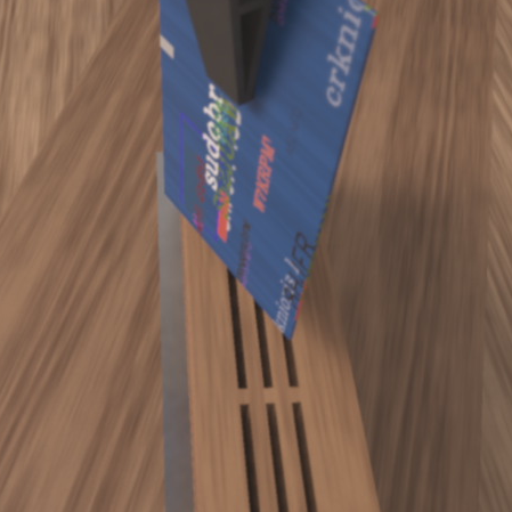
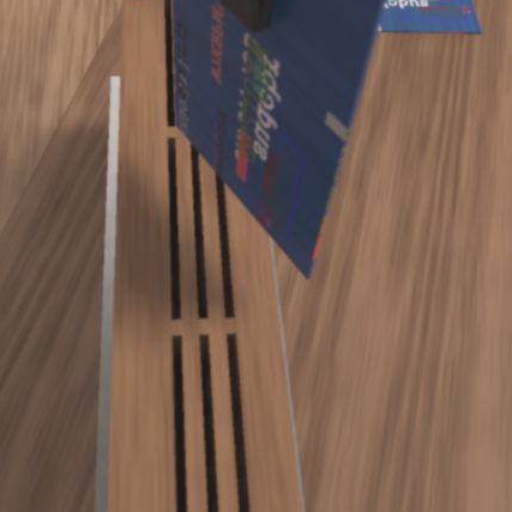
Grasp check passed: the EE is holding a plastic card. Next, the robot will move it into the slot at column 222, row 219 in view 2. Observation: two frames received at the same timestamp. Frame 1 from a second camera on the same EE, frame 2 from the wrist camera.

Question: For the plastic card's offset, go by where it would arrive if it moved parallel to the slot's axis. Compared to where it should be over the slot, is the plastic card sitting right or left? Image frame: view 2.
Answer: right
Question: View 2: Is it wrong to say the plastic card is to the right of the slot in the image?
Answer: No
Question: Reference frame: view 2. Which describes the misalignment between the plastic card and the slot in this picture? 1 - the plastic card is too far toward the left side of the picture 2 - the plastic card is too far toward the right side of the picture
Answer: 2
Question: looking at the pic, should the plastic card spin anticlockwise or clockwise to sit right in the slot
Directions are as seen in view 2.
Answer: clockwise
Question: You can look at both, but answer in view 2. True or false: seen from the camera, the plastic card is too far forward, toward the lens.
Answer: True
